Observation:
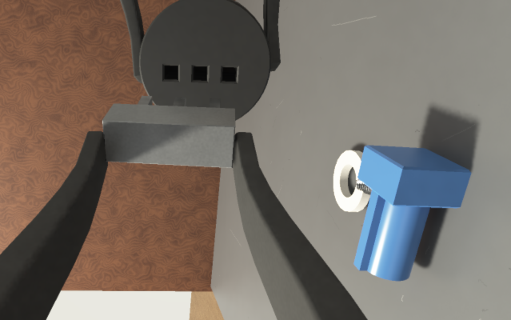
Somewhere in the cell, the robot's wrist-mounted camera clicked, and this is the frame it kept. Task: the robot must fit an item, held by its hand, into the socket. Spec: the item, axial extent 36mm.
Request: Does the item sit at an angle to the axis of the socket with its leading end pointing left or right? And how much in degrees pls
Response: Right, 1°
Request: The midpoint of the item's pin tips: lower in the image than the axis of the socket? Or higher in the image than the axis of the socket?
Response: Lower
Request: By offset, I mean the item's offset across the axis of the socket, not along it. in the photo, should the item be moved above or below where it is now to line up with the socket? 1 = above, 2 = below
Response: 1
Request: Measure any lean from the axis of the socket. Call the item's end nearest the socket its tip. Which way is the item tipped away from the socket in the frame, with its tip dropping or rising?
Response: rising
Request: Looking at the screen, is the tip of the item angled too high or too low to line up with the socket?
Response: Too high
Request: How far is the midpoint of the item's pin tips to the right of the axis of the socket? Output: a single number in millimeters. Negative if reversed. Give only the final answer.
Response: -5
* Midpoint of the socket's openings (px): (200, 73)
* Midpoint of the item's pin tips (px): (180, 102)
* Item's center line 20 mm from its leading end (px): (174, 123)
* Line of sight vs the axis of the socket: 11°
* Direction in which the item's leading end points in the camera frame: [0.09, -0.46, 0.88]
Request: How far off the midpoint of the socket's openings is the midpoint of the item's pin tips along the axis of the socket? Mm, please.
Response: Hard to tell when looking along the axis: roughly 26 to 46 mm. A look from the side would settle it.
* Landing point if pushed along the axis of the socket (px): (186, 84)
